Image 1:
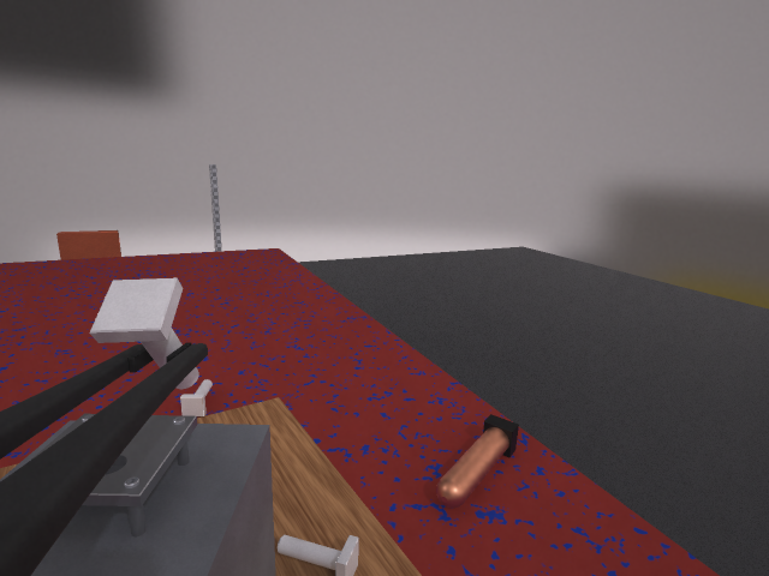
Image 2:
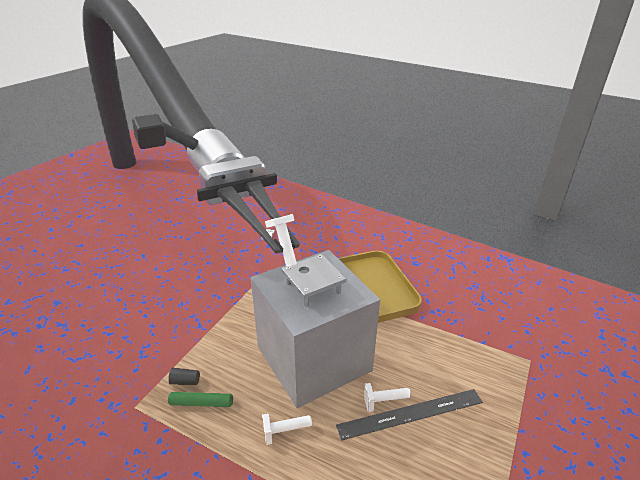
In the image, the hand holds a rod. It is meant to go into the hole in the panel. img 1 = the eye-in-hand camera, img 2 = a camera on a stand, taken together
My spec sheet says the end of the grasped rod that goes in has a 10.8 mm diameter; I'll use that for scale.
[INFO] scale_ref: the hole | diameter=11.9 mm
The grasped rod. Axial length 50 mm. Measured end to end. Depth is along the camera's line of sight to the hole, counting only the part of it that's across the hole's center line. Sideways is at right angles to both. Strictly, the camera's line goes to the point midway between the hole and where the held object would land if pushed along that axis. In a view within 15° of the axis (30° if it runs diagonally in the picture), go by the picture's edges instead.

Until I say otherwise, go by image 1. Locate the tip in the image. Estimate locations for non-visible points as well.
(186, 378)
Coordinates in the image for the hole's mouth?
(109, 464)
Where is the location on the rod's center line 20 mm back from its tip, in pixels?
(168, 352)
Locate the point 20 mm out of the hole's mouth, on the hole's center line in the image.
(102, 418)
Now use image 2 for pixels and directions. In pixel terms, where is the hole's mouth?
(304, 269)
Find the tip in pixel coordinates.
(291, 266)
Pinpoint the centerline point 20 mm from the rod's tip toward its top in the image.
(286, 246)
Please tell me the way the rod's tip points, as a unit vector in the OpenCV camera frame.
[0.26, 0.96, 0.06]
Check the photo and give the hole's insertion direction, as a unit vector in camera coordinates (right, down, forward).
[0.00, 0.82, 0.57]
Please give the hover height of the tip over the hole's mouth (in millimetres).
27.3
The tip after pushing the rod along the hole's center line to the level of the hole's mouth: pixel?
(292, 287)
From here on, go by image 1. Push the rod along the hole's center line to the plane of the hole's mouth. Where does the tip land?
(191, 437)
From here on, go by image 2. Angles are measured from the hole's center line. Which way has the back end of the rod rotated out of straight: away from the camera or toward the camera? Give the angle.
Away from the camera, 32.0°
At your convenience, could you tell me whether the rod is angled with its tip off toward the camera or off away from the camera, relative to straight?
Toward
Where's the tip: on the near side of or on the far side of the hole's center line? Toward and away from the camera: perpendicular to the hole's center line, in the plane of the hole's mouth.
Near side
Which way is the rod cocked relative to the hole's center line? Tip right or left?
Right
